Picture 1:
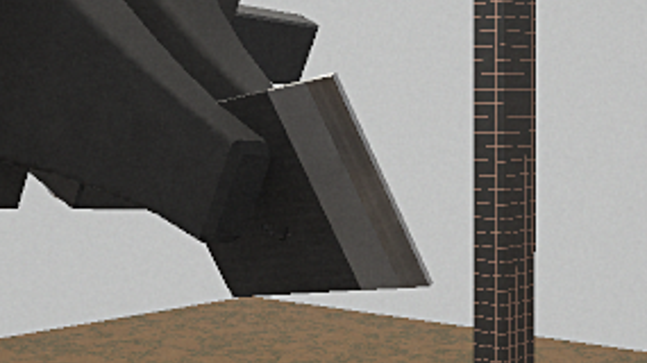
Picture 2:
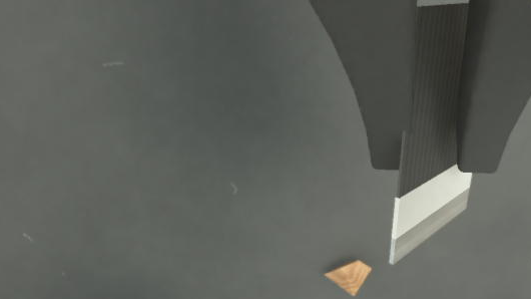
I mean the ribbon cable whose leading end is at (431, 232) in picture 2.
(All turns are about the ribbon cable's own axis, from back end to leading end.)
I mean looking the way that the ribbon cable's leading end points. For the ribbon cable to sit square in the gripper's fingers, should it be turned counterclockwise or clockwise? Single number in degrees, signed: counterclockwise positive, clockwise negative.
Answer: 29.4
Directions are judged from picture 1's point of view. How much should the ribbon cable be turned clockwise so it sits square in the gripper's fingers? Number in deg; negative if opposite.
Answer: 29.4
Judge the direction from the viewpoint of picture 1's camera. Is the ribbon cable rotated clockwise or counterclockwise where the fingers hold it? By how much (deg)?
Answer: Counterclockwise, 29.4°
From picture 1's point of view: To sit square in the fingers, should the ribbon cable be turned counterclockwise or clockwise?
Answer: Clockwise
